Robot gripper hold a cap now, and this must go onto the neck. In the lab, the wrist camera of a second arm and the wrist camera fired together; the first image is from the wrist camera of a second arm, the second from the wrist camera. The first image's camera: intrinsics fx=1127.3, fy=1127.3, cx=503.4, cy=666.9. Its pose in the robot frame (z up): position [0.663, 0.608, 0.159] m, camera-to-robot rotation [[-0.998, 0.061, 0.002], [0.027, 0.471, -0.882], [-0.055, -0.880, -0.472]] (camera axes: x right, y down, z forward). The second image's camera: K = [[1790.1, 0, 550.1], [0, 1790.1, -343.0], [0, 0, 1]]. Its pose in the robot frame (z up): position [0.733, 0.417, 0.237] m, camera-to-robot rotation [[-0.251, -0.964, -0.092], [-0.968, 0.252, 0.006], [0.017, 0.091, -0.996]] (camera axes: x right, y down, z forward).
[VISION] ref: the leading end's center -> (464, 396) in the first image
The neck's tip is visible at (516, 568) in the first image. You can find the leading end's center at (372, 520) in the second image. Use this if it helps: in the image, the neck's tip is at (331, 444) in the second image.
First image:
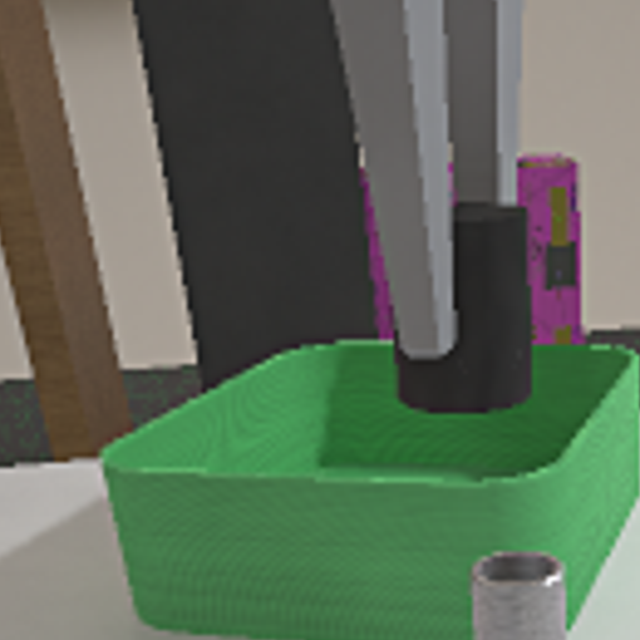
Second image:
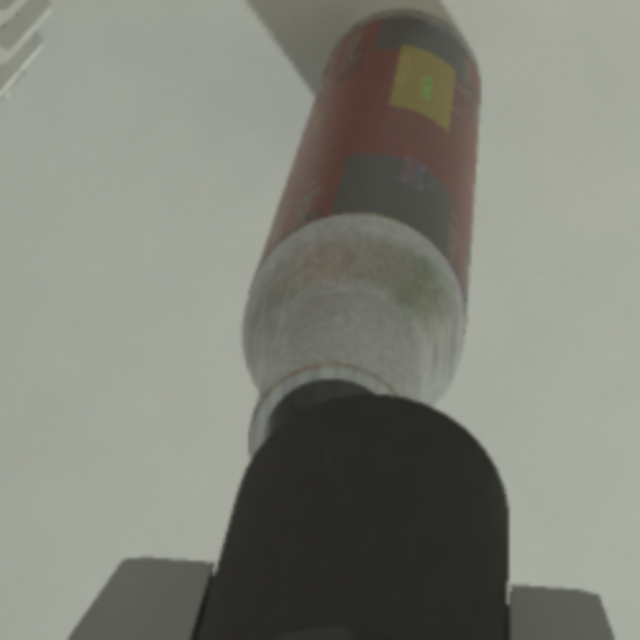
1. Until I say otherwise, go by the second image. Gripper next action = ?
Shift the cap 4.1 mm left and 8.6 mm away from the camera. Then guide it straight on.
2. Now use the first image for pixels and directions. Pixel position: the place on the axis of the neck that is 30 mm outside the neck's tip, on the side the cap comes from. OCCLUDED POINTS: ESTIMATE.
(506, 366)
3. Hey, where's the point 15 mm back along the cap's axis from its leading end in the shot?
(460, 288)
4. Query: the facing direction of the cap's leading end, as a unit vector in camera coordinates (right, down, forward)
[0.02, 0.88, 0.48]
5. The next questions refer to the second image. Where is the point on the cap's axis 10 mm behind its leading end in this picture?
(359, 613)
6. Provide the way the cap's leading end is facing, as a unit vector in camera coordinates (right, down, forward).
[-0.01, -0.12, 0.99]
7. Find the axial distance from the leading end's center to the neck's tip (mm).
24.3
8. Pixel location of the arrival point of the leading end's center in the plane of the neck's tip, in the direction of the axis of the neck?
(395, 355)
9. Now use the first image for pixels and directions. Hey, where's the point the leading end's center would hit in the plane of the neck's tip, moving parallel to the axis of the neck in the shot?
(475, 551)
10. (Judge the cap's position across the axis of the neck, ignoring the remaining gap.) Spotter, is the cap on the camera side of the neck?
No
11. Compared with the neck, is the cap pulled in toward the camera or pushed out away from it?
Pushed out
